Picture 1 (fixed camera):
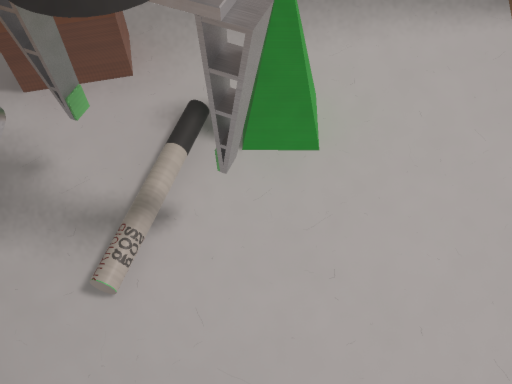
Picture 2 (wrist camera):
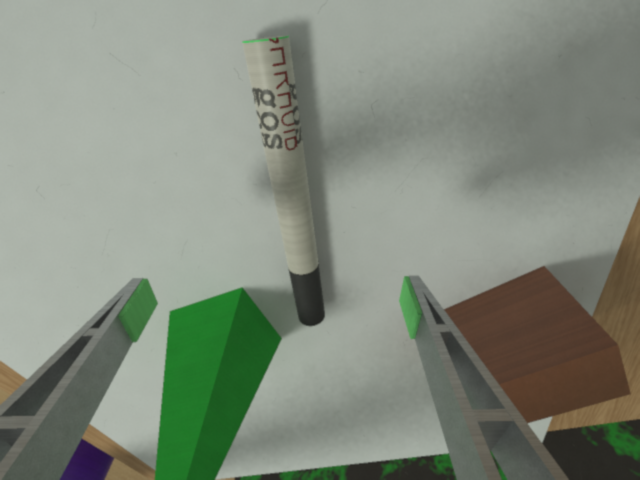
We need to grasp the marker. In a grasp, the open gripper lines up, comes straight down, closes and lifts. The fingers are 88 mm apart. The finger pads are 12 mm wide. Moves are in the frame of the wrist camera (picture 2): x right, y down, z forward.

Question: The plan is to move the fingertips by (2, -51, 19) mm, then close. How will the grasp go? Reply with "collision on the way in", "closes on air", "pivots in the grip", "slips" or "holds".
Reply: holds

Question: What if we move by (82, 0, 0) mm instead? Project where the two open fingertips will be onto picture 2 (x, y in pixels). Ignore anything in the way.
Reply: (384, 290) and (629, 288)

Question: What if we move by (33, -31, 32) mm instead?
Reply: (263, 212) and (455, 211)

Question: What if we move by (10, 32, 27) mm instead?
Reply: (208, 353) and (406, 351)

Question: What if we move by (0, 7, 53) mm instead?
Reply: (207, 287) and (375, 285)

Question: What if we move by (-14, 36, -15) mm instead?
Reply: (81, 418) and (369, 414)

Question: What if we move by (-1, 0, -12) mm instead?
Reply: (129, 297) and (408, 294)

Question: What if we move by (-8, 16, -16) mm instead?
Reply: (100, 351) and (390, 348)
